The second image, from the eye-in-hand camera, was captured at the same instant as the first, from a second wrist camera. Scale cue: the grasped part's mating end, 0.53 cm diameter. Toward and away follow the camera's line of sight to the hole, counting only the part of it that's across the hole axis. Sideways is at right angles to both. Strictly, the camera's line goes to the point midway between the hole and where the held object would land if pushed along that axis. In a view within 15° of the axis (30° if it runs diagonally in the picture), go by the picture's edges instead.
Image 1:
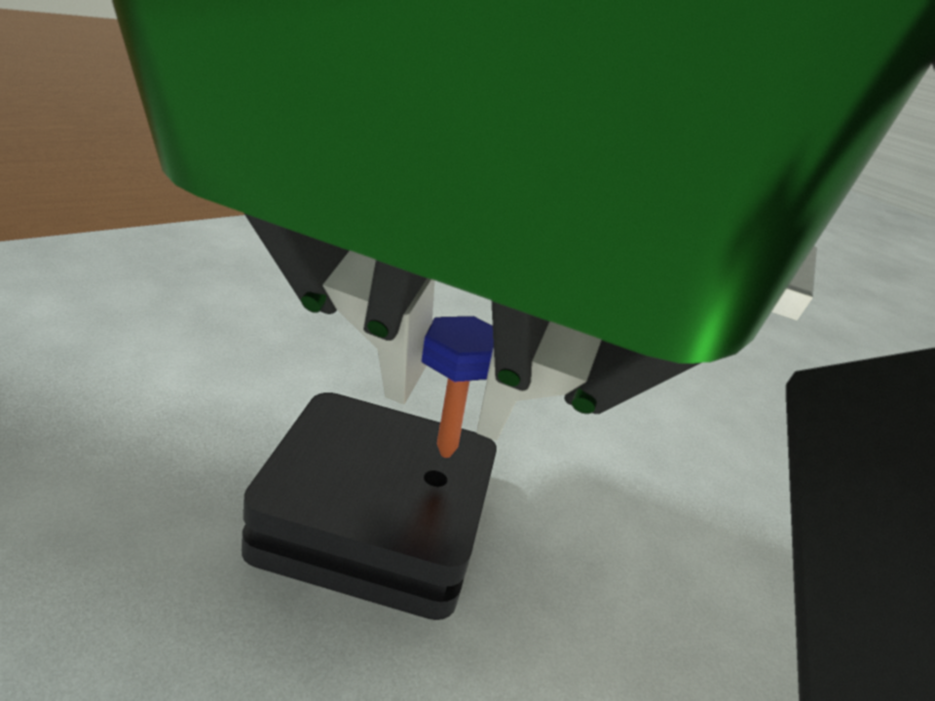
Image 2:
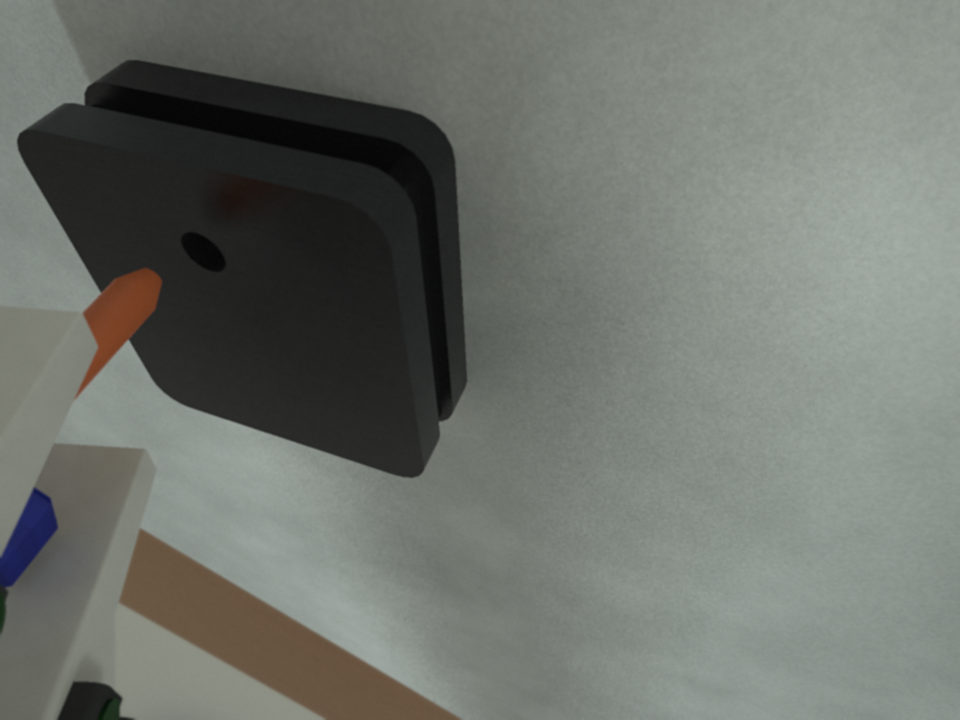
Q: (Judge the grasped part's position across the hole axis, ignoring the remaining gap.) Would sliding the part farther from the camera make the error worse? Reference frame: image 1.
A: Yes
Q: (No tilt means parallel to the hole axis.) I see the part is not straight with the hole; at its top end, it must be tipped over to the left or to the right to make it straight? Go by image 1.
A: It must be tipped to the right.
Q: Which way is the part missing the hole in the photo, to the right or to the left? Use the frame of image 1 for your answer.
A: It's missing it to the right.
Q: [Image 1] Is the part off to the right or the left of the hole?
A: It's off to the right.
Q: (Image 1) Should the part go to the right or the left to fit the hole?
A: It should go to the left.
